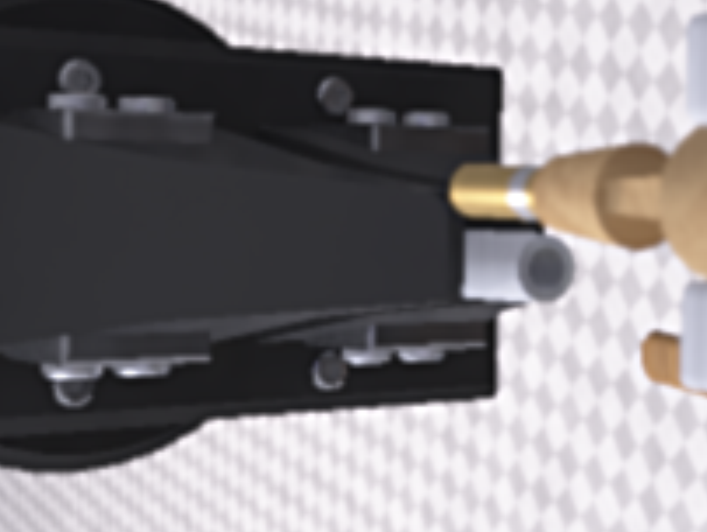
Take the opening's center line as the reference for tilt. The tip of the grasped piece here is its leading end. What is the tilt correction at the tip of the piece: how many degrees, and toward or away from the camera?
3° toward the camera
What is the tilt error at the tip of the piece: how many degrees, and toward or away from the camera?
3° away from the camera
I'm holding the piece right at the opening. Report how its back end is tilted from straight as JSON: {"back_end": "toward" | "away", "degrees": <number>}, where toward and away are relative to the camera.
{"back_end": "toward", "degrees": 3}
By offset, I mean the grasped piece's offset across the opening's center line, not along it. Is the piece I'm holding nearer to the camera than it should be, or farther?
It's nearer than it should be.
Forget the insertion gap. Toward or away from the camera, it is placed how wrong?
Too much toward the camera
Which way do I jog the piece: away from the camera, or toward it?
away
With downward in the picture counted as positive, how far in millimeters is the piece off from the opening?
-7 mm
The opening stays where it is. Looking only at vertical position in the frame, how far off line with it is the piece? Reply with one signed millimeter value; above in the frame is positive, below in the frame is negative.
+7 mm
